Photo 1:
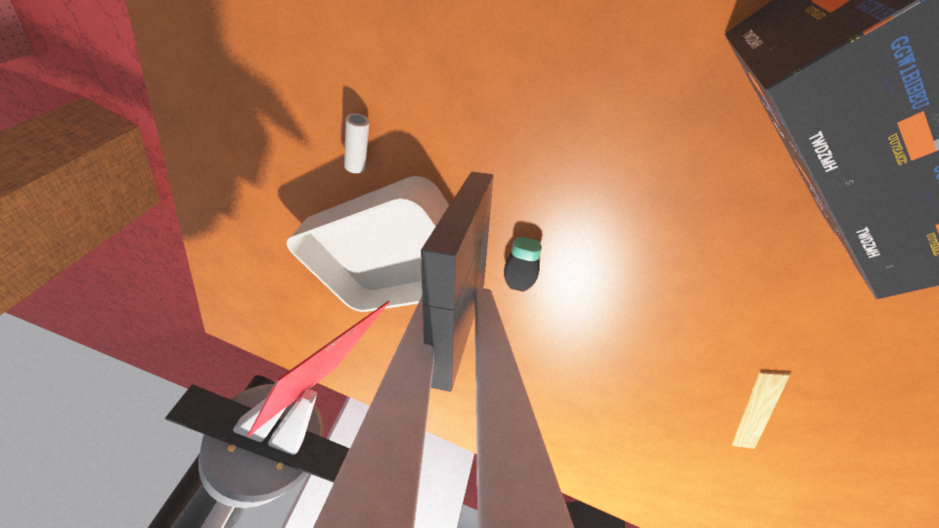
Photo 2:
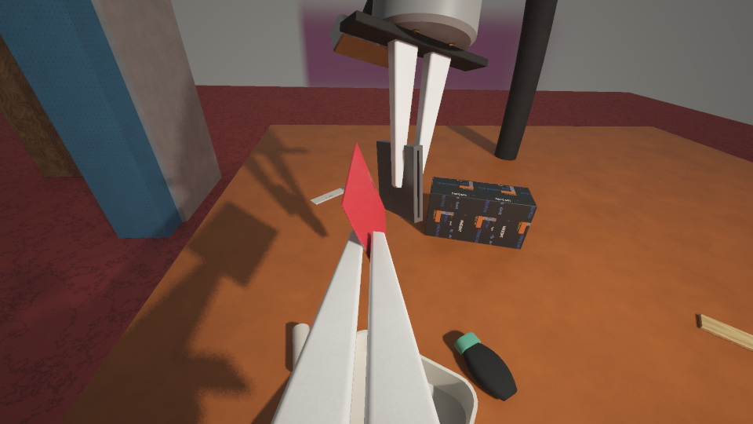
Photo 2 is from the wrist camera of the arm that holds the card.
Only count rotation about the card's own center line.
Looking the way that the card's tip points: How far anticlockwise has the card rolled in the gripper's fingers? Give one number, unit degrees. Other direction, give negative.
25
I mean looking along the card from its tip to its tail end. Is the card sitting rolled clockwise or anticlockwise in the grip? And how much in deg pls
Clockwise, 25 degrees
